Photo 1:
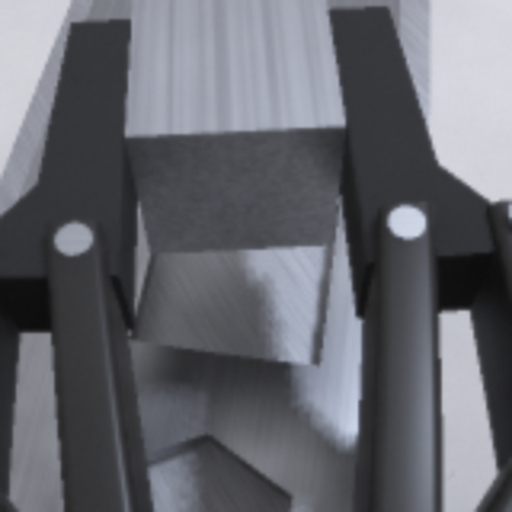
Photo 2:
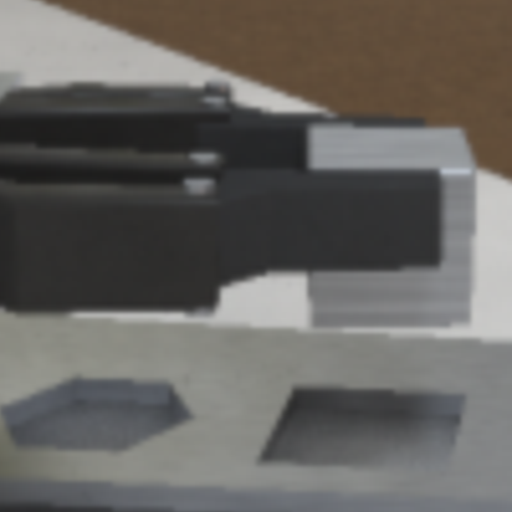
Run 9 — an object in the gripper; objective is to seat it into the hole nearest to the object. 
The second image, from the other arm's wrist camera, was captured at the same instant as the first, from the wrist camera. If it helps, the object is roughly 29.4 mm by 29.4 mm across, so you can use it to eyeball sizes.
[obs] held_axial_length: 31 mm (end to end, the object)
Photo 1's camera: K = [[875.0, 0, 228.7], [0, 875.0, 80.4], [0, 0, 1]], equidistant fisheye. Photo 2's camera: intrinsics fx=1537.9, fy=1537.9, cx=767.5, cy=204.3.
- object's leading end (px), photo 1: (237, 175)
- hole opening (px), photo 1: (238, 270)
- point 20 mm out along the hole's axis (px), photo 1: (235, 215)
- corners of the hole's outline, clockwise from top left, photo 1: (167, 185), (339, 205), (320, 365), (129, 339)
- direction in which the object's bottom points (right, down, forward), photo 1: [0.04, 0.66, 0.75]
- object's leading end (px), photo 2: (386, 299)
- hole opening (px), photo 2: (367, 426)
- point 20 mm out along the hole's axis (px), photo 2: (369, 333)
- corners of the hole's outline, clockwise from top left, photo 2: (295, 385), (466, 394), (447, 471), (255, 462)
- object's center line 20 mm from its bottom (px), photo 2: (389, 201)
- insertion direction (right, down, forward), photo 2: [-0.10, 0.95, 0.29]
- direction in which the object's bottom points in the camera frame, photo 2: [-0.09, 0.95, 0.29]
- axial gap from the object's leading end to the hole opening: 27 mm
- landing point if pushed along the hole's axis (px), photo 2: (383, 427)
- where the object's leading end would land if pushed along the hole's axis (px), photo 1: (241, 256)

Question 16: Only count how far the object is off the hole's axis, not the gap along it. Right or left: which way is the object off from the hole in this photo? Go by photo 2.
It's off to the right.

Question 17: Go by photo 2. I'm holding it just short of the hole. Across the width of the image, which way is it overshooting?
To the right.

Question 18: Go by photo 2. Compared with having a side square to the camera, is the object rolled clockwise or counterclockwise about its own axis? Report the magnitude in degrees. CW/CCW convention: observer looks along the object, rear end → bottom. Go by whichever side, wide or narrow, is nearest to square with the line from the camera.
4 degrees counterclockwise

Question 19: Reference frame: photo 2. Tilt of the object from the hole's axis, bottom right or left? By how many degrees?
0 degrees

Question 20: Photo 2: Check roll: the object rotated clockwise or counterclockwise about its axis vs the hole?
counterclockwise
